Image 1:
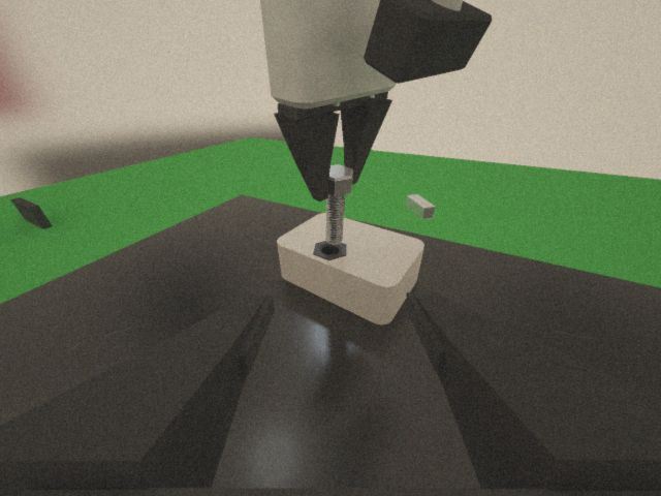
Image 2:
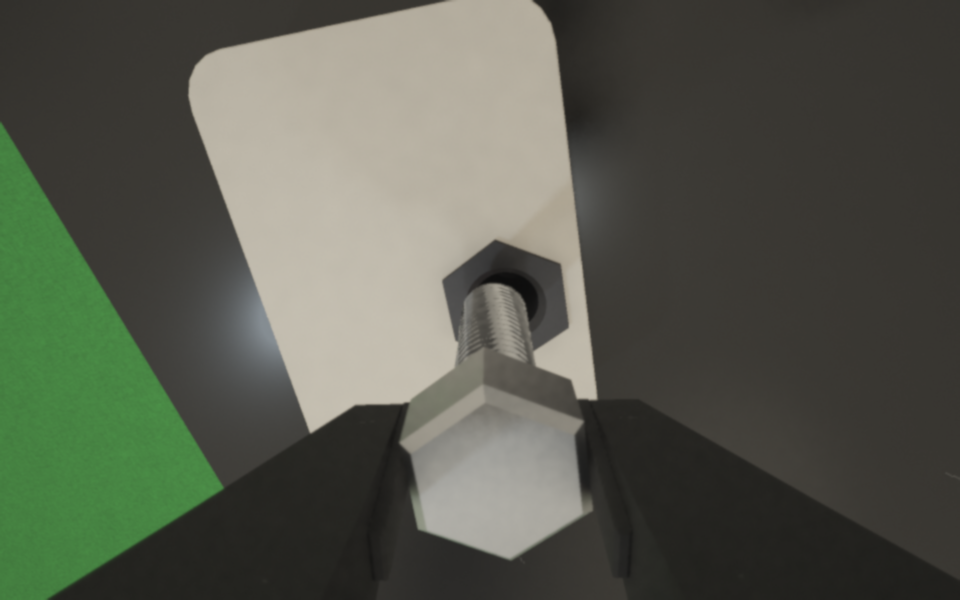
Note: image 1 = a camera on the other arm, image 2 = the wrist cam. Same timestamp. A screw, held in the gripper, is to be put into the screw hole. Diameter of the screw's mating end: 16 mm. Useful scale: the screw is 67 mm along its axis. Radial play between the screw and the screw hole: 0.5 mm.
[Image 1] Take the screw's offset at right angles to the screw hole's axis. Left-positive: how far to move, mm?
3.7 mm
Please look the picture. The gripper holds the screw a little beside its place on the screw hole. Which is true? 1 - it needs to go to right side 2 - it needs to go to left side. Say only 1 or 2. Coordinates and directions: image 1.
2
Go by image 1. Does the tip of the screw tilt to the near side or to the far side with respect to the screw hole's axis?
far side
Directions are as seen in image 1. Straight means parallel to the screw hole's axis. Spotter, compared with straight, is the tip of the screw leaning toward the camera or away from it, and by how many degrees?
Away from the camera, 8°
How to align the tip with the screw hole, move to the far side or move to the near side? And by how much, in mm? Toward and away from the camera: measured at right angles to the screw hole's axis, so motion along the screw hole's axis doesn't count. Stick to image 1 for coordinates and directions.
0.0 mm
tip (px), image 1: (334, 239)
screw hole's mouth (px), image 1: (330, 248)
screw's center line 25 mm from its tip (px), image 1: (335, 217)
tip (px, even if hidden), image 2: (493, 312)
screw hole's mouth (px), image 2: (506, 305)
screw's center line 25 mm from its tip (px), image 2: (494, 355)
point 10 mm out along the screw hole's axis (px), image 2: (504, 322)
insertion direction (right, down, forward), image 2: [0.09, -0.43, 0.90]
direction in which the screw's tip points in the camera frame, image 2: [0.02, -0.32, 0.95]
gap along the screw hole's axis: 9.9 mm
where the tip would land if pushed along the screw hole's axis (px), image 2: (496, 295)
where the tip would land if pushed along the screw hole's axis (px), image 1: (334, 248)
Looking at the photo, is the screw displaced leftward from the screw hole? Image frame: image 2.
Yes
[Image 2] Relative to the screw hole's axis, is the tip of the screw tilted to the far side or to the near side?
far side
